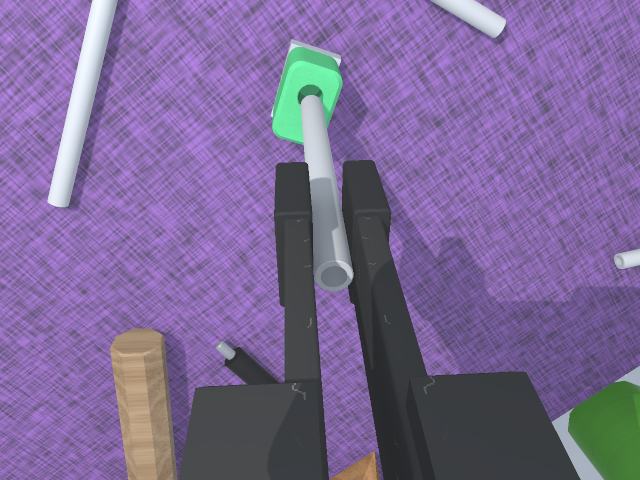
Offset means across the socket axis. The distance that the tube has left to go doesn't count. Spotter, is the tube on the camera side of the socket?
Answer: No
